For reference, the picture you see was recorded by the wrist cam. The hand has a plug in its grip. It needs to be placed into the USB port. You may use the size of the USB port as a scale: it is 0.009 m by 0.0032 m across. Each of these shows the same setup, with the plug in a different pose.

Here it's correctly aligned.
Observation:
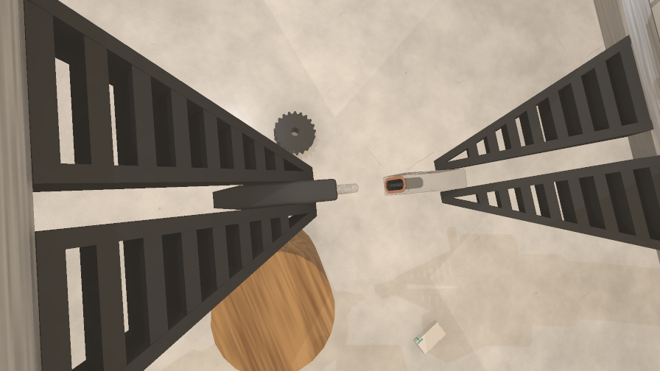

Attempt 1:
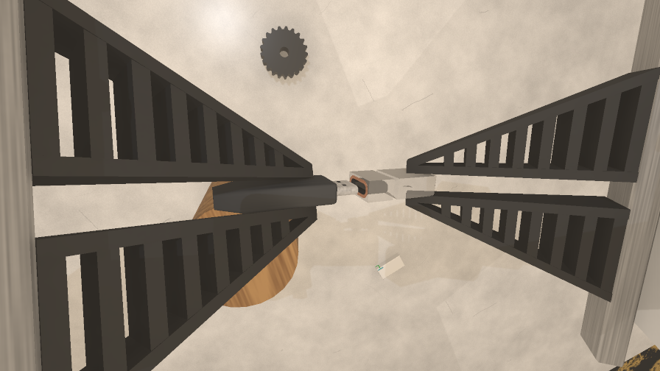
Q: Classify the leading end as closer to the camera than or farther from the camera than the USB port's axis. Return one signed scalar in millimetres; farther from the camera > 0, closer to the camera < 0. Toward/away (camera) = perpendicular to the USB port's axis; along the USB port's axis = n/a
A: 0.1
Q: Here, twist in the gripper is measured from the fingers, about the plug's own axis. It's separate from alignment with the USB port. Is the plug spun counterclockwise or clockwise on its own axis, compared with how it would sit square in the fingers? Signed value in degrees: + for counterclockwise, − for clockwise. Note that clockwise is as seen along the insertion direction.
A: -19
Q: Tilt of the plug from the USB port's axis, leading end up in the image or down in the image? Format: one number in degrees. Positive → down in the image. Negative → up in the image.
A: 0
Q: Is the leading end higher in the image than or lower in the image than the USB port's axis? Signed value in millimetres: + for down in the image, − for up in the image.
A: 0.0
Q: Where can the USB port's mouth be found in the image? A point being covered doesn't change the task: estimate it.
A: (358, 186)

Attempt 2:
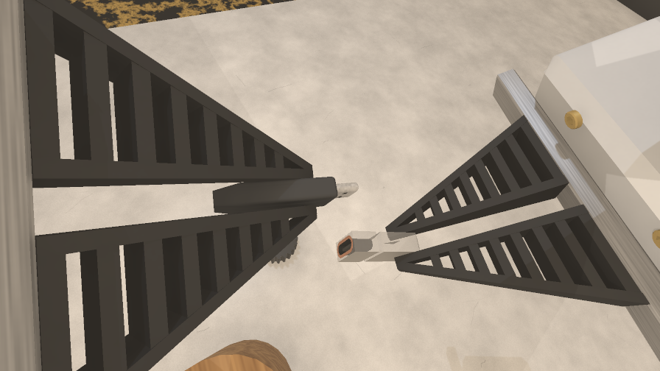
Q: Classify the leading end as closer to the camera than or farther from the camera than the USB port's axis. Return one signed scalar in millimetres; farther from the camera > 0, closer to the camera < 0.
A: -6.5
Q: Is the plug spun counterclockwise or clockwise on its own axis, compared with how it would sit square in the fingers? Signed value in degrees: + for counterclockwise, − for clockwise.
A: 13
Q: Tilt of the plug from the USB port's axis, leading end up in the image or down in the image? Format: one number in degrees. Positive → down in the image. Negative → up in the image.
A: -9
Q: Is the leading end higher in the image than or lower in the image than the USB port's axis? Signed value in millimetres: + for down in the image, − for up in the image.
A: -16.6
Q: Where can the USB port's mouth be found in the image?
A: (344, 247)

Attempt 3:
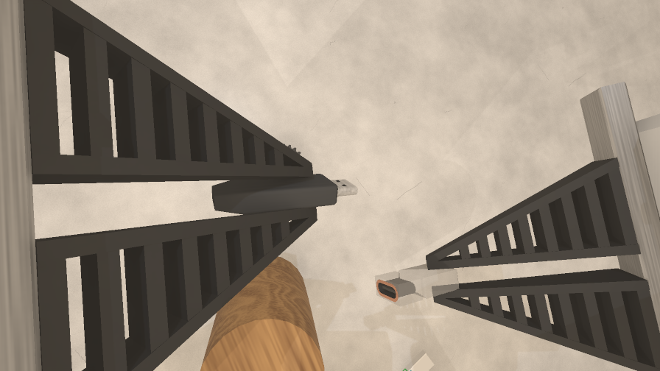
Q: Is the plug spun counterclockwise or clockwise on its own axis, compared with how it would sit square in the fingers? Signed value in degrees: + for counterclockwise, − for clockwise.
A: -24
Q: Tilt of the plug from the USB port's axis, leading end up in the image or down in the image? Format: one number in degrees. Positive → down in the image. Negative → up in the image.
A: 0
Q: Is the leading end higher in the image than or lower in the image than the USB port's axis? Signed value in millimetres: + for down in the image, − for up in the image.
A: -30.7
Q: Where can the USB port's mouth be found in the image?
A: (386, 290)

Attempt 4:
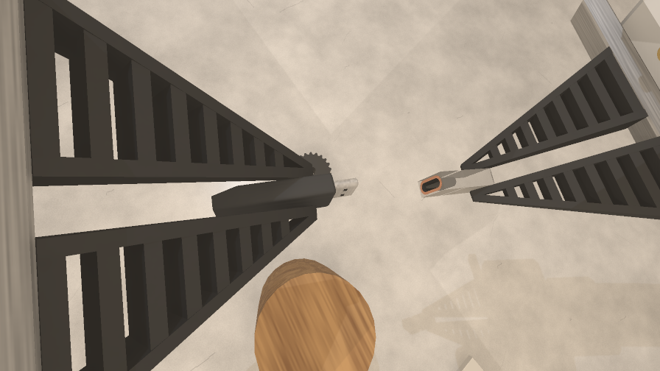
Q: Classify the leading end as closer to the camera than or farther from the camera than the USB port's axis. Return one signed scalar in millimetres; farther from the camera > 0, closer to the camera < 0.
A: -6.4
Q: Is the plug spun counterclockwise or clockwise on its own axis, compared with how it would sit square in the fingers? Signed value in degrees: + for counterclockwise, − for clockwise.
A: 20
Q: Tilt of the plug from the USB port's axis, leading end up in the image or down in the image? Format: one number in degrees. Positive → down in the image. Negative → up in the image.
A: -4
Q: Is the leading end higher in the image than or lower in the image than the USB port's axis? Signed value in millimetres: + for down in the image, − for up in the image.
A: -1.6
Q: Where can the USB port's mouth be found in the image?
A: (430, 185)

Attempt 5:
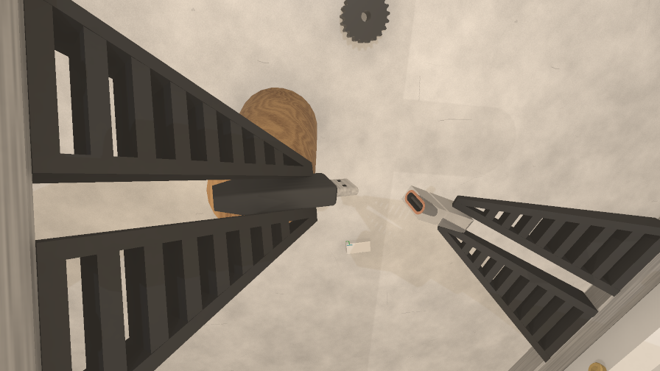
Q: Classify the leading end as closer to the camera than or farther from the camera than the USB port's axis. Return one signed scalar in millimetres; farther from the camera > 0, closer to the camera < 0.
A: -3.3
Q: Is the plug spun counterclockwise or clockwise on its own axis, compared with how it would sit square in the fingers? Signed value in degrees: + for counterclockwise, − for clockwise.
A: -26
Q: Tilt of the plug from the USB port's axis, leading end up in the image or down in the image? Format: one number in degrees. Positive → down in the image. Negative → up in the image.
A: -20
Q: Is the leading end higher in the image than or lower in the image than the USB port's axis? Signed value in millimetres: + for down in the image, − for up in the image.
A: 1.6
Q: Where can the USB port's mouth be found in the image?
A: (414, 201)
